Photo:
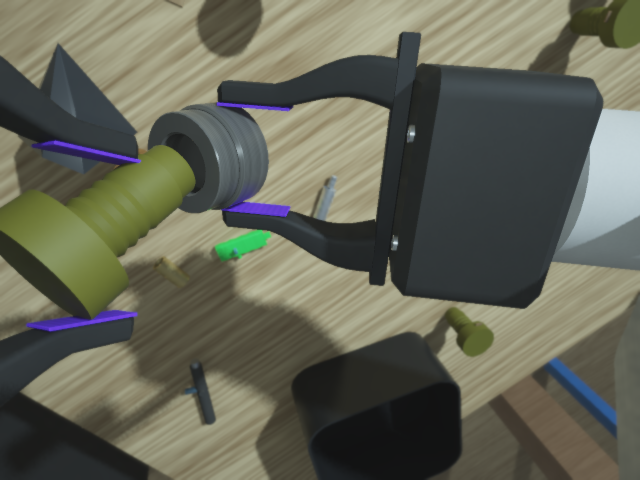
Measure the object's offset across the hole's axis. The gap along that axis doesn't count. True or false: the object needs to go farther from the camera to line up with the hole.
True
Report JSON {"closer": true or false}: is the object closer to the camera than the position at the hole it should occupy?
{"closer": true}
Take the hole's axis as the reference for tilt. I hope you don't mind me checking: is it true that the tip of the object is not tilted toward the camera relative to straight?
No
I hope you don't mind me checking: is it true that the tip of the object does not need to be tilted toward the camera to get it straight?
Yes
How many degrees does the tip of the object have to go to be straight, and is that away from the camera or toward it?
8°, away from the camera
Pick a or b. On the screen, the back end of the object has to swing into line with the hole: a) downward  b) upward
b
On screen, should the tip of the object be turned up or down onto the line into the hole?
down
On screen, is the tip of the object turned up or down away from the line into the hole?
up
